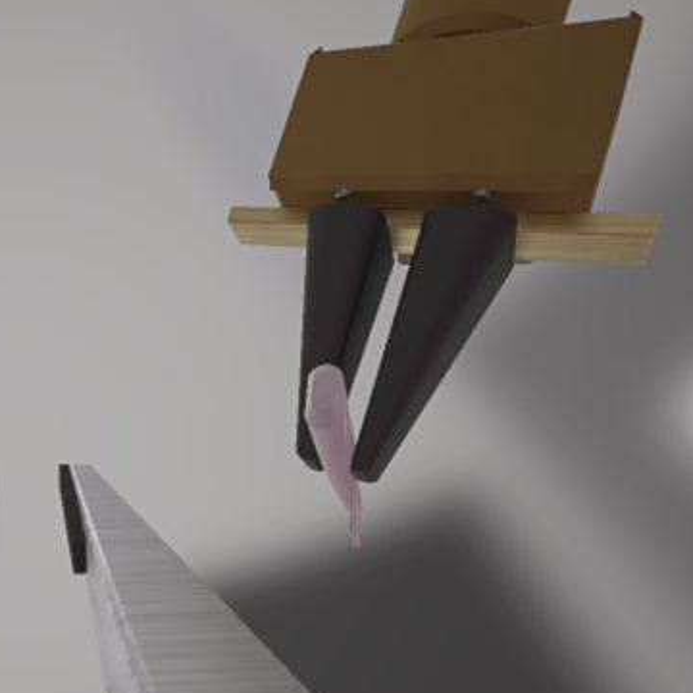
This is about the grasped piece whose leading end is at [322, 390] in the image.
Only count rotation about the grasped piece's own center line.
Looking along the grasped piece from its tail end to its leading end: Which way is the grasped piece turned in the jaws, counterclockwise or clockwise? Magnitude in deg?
Clockwise, 12.0 degrees
